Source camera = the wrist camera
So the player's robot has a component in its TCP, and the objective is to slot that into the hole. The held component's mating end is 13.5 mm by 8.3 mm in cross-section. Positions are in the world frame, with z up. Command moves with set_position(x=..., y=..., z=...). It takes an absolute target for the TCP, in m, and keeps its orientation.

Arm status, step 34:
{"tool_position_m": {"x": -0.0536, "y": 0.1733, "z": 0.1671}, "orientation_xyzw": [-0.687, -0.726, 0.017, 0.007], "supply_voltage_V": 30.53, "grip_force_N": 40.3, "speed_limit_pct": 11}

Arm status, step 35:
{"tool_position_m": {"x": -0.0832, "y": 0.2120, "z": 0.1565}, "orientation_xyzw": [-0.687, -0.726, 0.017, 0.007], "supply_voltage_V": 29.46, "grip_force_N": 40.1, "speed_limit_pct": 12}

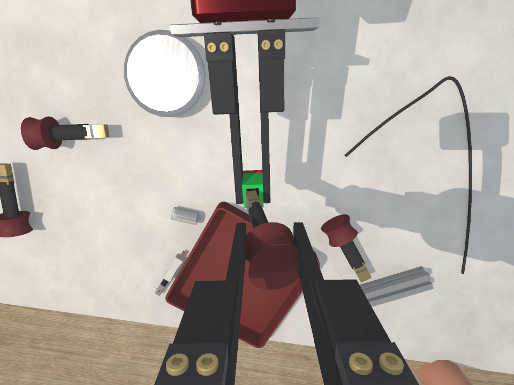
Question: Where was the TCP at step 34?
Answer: {"x": -0.0536, "y": 0.1733, "z": 0.1671}
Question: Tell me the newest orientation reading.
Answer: [-0.687, -0.726, 0.017, 0.007]
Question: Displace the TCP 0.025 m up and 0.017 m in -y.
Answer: set_position(x=-0.0832, y=0.1950, z=0.1815)
